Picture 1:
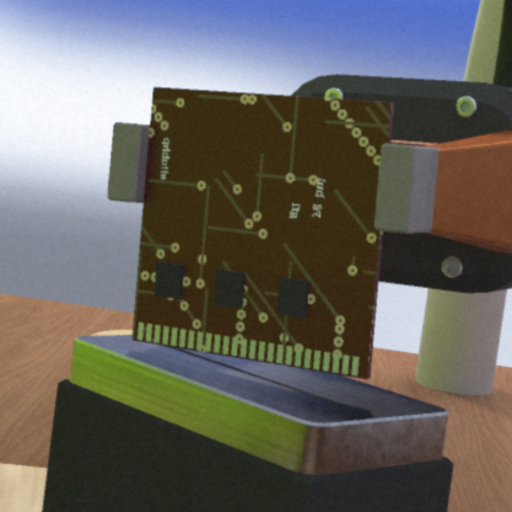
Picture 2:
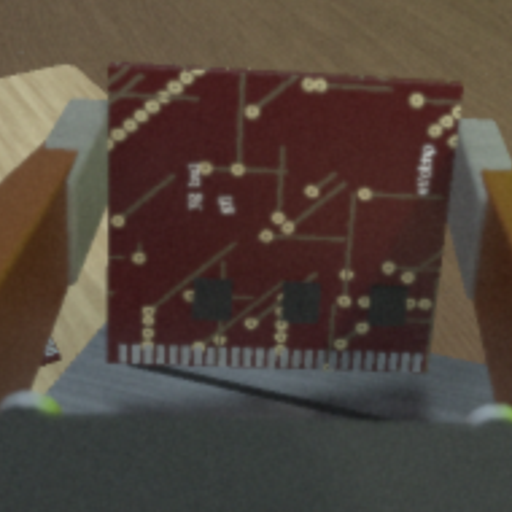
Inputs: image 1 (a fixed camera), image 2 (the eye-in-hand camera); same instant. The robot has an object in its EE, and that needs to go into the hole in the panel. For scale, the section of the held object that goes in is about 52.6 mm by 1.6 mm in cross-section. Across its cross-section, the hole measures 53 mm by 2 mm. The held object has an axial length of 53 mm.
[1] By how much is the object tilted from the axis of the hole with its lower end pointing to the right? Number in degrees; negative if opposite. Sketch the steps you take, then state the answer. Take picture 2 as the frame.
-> Lower end at x=269, y=365
50 mm back along its center line: x=287, y=89
If it were straight, that would be at x=269, y=87
The difference has a component of 18.7 px to the right
At about 6.7 px/mm, that's 18.7 / 6.7 = 2.8 mm
Its top leans asin(2.8 / 50) = 3° that way, so its lower end points to the left
Final answer: -3
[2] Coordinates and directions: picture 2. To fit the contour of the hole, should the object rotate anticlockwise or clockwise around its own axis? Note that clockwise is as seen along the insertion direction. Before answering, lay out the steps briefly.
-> Across its lower end, its midline runs from x=111, y=360 to x=423, y=370
Matched to the hole, that would run from x=130, y=327 to x=420, y=407
So it's rolled about 19° anticlockwise
Final answer: Clockwise
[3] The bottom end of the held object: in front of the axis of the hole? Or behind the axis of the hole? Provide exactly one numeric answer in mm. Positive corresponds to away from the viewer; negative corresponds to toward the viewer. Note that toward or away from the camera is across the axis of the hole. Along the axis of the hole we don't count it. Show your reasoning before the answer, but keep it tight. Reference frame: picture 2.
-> Picture 2: lower end at x=269, y=365, hole at x=275, y=396
Picture 1: lower end at x=245, y=358, hole at x=246, y=372
Let g be the gap along the axis, d the offset away from picture 2's camera, and s the offset to the right in picture 2
s ≈ -0.9 mm
In picture 2 it looks 4.6 mm out along the axis: 0.74 g + 0.67 d = 4.6
In picture 1 it looks 2.6 mm out along the axis: 0.98 g - 0.18 d + 0.08 s = 2.6
Solving: g = 3.3 mm, d = 3.2 mm
Final answer: +3.2
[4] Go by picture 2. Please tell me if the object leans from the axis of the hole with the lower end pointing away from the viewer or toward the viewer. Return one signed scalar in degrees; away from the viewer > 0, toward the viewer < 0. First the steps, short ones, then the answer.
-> If it were straight, the object would be seen about 50° from end-on
It's seen about 49° from end-on
Its top leans 50 - 49 = 1° toward the viewer, so its lower end points away from the viewer
Final answer: +1
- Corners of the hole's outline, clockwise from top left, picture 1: x=158, y=344, x=165, y=343, x=345, y=404, x=338, y=405
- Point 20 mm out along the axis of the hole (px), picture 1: x=259, y=274
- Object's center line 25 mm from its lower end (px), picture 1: x=256, y=233
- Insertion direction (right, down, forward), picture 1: [-0.13, 0.99, 0.05]
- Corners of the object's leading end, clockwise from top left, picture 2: x=112, y=357, x=422, y=366, x=423, y=373, x=110, y=364
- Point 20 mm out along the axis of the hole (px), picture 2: x=275, y=290
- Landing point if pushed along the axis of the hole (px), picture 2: x=269, y=382
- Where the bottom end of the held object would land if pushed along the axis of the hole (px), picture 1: x=243, y=375
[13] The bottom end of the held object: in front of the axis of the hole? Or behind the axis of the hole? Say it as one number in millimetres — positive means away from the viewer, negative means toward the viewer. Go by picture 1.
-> -3.3
